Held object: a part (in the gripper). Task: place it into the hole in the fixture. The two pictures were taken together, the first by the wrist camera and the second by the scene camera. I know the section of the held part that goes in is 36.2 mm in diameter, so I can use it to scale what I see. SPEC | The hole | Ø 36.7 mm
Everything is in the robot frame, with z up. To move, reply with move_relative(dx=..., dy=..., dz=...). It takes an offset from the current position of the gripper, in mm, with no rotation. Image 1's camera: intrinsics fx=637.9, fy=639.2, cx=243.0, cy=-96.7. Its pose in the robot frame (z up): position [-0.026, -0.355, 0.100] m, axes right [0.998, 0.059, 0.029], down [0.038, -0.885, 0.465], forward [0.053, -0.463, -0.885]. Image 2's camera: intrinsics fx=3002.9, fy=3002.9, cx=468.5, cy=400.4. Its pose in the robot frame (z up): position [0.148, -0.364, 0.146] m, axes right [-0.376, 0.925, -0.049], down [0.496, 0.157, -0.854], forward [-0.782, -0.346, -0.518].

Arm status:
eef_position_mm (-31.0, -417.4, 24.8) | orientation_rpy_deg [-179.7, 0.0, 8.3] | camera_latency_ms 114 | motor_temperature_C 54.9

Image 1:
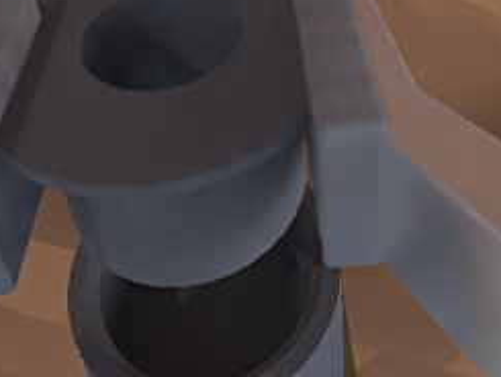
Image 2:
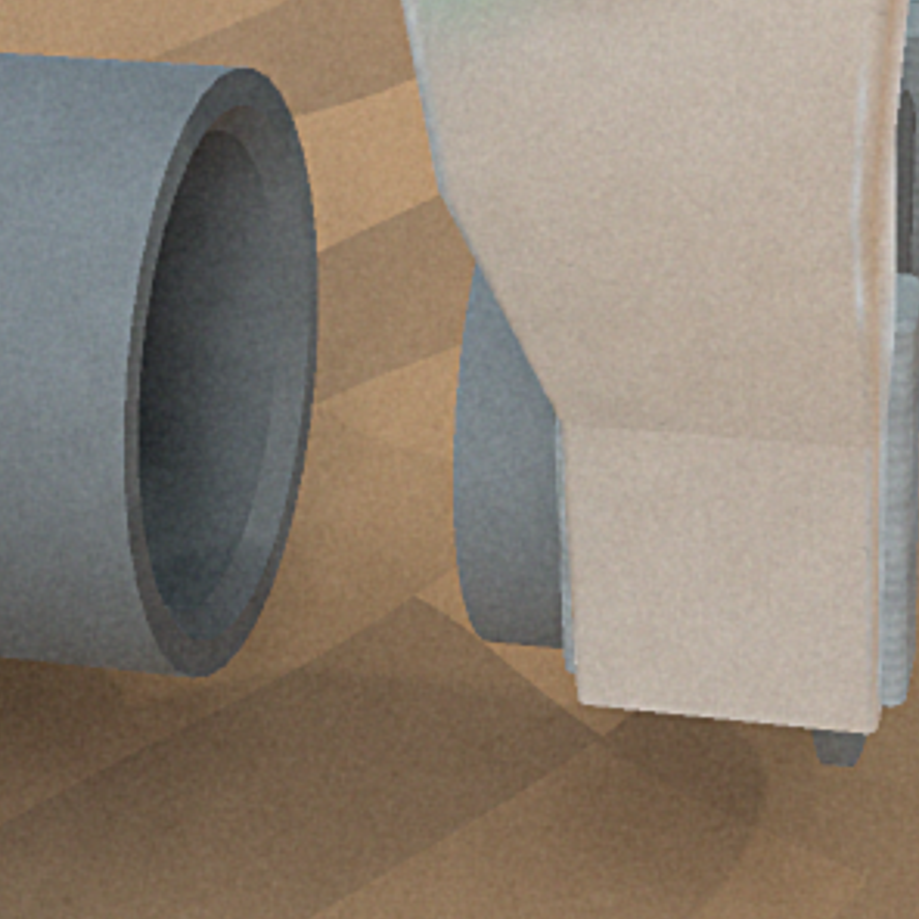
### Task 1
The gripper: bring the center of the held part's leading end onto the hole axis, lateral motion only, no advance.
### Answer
move_relative(dx=-0.2, dy=0.0, dz=0.0)
